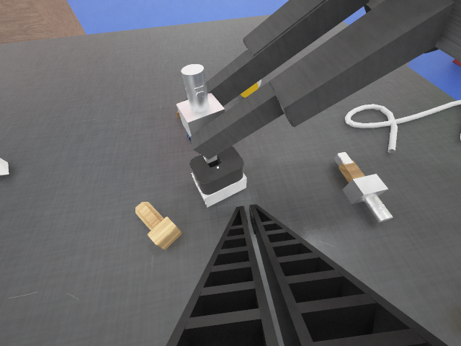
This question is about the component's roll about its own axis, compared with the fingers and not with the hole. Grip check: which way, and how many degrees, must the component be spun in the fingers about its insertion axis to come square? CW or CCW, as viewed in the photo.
CW 13.9°

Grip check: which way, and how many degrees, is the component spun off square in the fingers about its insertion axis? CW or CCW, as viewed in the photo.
CCW 13.9°

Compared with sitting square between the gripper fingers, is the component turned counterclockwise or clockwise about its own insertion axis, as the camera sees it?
Counterclockwise

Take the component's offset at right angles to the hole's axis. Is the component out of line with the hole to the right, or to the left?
left

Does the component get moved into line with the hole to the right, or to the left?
right
